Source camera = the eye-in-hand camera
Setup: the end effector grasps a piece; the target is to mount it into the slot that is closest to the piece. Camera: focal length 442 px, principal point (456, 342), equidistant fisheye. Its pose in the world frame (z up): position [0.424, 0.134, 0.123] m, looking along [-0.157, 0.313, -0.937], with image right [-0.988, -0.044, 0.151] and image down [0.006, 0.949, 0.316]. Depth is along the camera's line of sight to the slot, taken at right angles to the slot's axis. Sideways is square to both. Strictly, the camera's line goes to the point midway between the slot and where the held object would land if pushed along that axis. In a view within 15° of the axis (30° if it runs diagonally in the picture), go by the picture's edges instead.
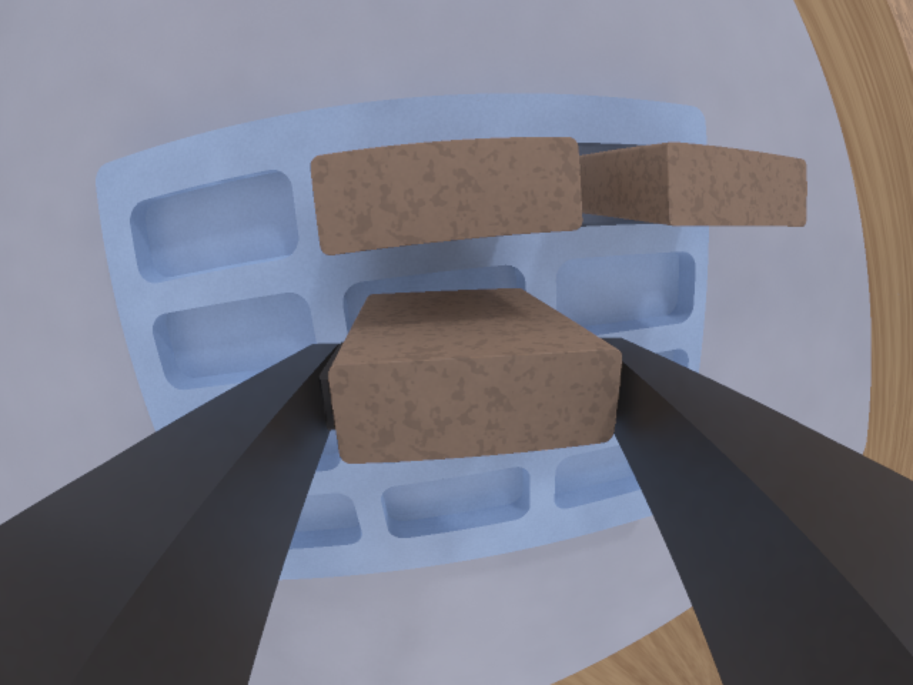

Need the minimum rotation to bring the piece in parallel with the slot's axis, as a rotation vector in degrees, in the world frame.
[-3, -3, 0]
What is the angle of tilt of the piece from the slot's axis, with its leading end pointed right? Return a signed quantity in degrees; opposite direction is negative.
1
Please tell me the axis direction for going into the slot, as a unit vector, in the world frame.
[0.00, 0.00, -1.00]
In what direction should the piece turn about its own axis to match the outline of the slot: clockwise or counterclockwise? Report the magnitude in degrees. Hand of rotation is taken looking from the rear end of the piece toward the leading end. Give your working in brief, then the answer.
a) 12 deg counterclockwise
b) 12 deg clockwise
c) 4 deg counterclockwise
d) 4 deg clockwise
Across its leading end, its midline runs from (368, 323) to (524, 315)
Matched to the slot, that would run from (368, 328) to (523, 310)
So it's rolled about 4° clockwise
So: c
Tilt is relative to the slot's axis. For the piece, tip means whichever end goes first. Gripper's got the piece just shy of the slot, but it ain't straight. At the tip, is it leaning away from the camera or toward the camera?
Away
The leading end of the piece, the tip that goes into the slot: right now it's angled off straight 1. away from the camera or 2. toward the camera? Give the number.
1
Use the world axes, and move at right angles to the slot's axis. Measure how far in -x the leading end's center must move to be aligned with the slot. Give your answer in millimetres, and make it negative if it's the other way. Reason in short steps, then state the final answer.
Move right ≈ -1.7 mm, along [-0.90, -0.44, 0.00]
Move away from the camera ≈ -0.7 mm, along [-0.44, 0.90, 0.00]
x: -1.7 × -0.9 + -0.7 × -0.44 = 1.8 mm
So: -1.8
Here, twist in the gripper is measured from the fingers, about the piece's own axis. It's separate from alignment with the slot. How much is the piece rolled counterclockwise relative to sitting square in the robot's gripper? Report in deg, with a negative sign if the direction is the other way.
0
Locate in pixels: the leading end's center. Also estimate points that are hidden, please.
(447, 319)
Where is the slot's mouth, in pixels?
(438, 315)
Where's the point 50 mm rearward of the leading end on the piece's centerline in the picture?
(477, 396)
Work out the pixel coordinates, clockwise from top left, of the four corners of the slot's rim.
(339, 284), (524, 263), (528, 344), (353, 368)
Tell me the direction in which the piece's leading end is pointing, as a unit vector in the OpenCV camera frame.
[-0.11, -0.27, 0.96]
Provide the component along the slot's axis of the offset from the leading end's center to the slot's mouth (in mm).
3.7 mm
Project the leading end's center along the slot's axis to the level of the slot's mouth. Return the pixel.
(445, 315)
